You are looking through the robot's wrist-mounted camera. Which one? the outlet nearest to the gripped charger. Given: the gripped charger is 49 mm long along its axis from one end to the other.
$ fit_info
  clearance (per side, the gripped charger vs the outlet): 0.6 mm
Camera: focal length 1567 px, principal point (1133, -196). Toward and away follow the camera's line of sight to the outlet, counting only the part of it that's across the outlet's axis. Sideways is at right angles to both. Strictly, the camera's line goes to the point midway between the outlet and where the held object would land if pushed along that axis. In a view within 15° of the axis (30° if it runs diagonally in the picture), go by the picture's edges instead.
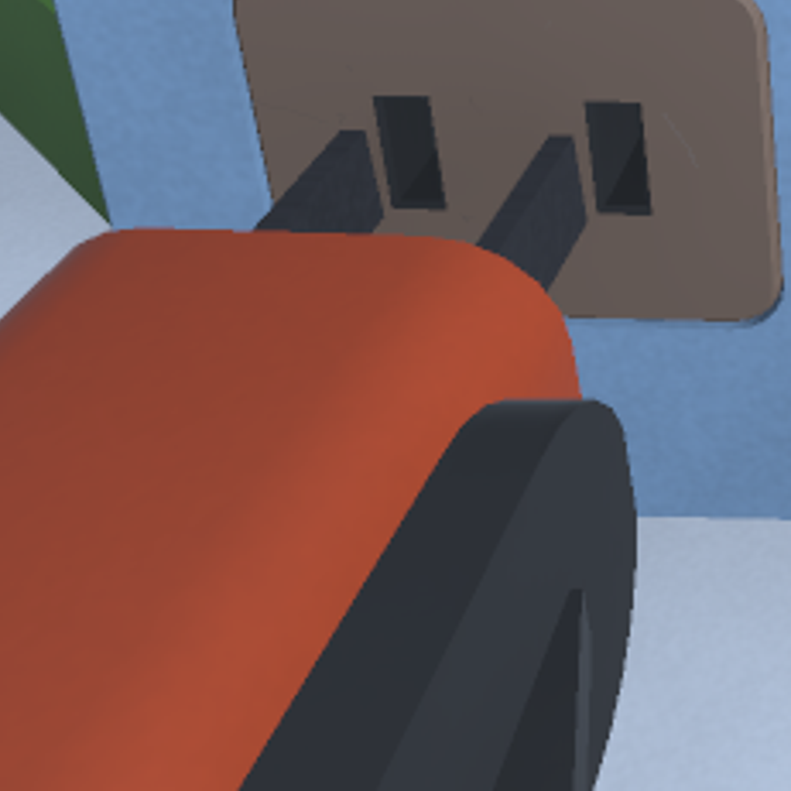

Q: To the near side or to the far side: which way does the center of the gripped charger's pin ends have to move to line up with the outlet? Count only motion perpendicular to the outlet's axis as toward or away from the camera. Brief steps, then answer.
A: Tip at (468, 172), outlet at (514, 156)
Gap along the axis ≈ 0.8 mm
Pushed straight in, it lands at (473, 164)
Its miss has a component of 26.7 px to the far side
Scale that way ≈ 13.43 px/mm
Offset = 26.7 / 13.43 = 2.0 mm
So: Near side

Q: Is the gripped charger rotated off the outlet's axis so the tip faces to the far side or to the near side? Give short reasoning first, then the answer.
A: Tip at (468, 172)
30 mm back along its center line: (164, 591)
If it were straight, that would be at (193, 585)
The difference has a component of 18.8 px to the far side
At about 16.67 px/mm, that's 18.8 / 16.67 = 1.1 mm
Its rear end leans asin(1.1 / 30) = 2° that way, so its tip points to the near side
So: Near side

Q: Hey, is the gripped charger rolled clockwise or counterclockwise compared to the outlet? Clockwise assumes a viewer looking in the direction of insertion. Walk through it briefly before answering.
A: Across its tip, its midline runs from (354, 169) to (582, 176)
Matched to the outlet, that would run from (353, 166) to (583, 179)
So it's rolled about 2° counterclockwise
So: Counterclockwise

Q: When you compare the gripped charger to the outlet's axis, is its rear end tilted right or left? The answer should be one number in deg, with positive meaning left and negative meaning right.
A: 2

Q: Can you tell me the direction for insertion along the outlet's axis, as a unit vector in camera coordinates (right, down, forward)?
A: [0.00, -0.37, 0.93]

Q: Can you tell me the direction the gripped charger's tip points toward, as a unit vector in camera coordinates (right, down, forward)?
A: [0.05, -0.39, 0.92]

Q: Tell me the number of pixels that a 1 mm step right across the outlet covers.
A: 16.8
